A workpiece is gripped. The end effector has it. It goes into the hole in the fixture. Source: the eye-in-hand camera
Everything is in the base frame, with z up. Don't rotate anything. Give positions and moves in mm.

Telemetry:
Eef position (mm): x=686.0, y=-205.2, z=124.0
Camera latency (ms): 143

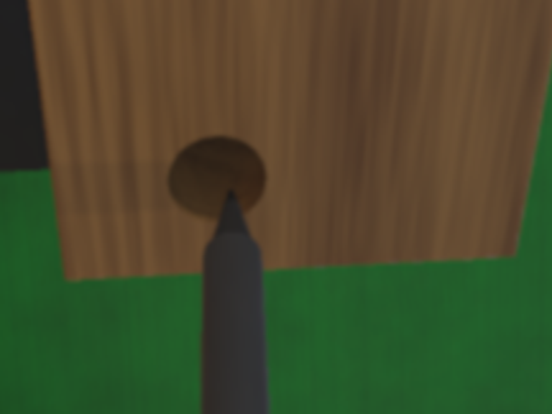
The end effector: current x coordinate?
686.0
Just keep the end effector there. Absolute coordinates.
x=686.0, y=-205.2, z=124.0
